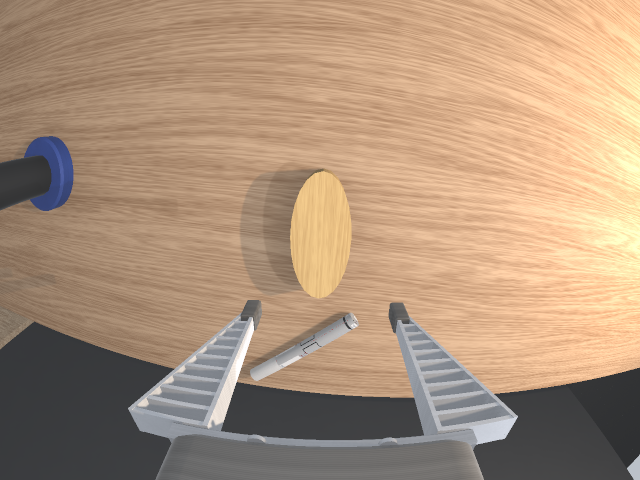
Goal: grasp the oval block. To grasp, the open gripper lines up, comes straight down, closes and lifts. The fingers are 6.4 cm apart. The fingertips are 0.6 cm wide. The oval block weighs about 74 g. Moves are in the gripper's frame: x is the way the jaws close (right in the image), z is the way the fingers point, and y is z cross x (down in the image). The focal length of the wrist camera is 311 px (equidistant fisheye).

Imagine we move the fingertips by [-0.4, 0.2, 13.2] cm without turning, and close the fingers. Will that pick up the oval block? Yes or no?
Yes

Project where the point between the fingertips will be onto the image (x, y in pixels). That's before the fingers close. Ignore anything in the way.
[322, 234]

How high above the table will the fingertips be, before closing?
1.3 cm
